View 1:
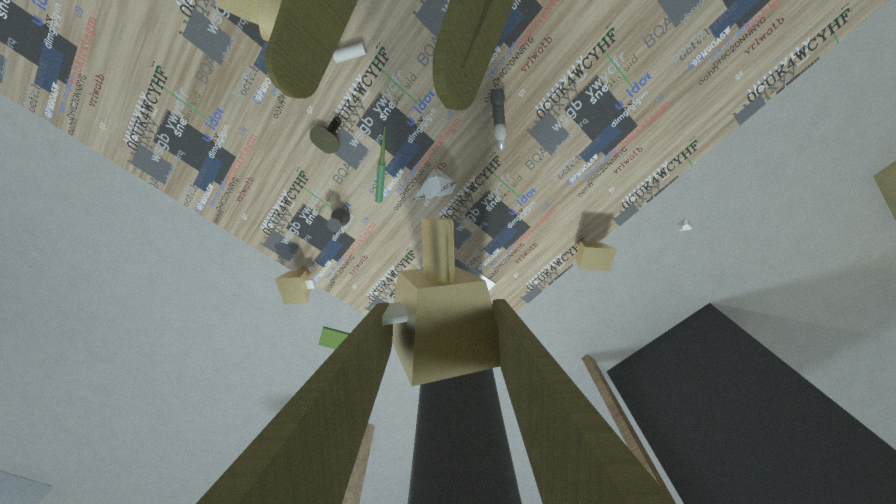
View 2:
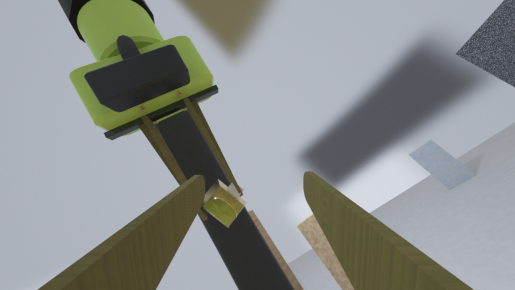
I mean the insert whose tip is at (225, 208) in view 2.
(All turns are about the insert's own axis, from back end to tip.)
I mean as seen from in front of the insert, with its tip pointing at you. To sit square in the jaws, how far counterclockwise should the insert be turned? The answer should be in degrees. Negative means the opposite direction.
-19.5

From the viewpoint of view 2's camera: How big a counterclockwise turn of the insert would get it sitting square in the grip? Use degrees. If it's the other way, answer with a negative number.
-19.5

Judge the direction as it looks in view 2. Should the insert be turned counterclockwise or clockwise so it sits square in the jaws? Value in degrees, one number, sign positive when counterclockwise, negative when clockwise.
-19.5

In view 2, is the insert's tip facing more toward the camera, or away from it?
Toward

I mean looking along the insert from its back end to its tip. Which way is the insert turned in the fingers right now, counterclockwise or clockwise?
Clockwise
